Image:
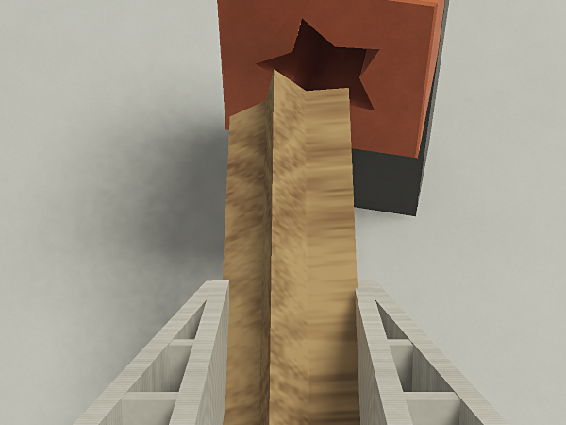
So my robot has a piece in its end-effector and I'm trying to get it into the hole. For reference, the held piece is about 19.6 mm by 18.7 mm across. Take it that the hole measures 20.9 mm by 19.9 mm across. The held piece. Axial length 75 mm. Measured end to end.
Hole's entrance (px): (322, 73)
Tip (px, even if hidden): (294, 112)
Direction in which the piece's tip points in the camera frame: [0.00, -0.81, 0.59]
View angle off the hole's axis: 42.9°
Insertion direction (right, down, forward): [0.20, -0.80, 0.57]

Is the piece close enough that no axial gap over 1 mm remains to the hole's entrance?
No
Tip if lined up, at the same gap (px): (315, 99)
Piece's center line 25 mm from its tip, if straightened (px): (260, 230)
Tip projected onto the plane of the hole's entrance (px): (302, 86)

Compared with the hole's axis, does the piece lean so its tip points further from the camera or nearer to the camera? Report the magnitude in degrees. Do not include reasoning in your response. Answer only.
2.7° further

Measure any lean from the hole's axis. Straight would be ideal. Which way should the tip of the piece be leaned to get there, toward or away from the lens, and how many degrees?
Toward the lens, 2.7°

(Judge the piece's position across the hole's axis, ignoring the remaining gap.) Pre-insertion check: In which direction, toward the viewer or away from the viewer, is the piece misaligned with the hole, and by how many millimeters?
Away from the viewer, 4 mm

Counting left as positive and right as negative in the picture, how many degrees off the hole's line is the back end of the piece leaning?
-11.3°

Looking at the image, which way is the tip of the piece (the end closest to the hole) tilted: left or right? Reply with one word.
left
